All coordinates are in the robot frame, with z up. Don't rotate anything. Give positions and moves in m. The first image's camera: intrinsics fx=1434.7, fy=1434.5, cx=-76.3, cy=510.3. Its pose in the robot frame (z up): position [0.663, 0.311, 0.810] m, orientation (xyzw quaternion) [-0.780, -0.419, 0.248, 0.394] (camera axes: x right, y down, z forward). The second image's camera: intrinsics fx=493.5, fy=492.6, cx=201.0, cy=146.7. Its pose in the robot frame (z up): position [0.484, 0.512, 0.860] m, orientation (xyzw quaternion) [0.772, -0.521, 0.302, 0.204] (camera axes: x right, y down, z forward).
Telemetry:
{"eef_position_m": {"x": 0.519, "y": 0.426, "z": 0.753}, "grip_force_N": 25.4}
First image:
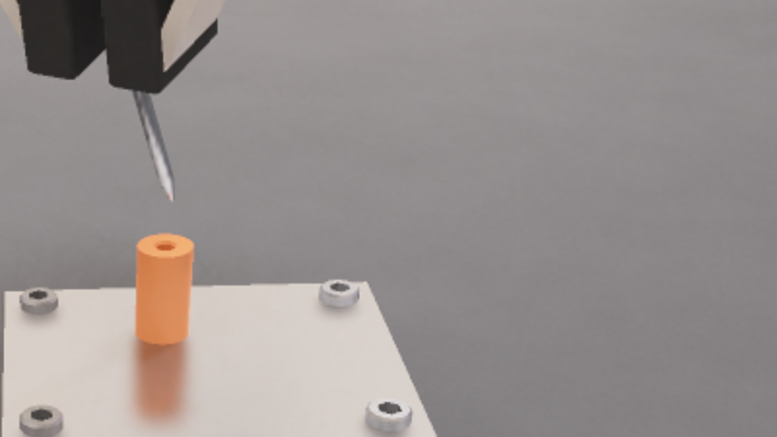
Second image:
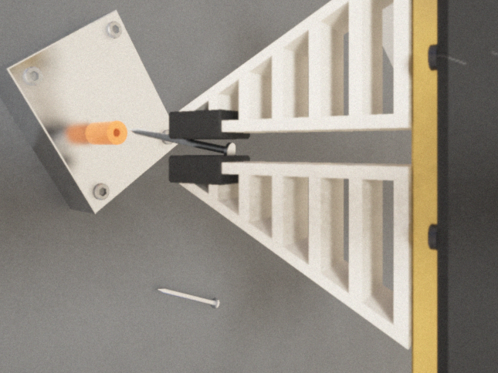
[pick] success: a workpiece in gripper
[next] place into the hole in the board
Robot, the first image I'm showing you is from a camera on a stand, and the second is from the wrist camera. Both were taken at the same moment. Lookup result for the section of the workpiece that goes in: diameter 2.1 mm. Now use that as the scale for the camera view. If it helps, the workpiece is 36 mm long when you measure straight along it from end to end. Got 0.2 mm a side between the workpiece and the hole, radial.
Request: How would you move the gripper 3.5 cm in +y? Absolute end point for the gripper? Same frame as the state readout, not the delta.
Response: {"x": 0.519, "y": 0.461, "z": 0.753}
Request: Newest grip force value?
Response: 25.4 N
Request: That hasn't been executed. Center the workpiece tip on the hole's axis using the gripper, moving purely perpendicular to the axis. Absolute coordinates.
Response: {"x": 0.518, "y": 0.426, "z": 0.753}
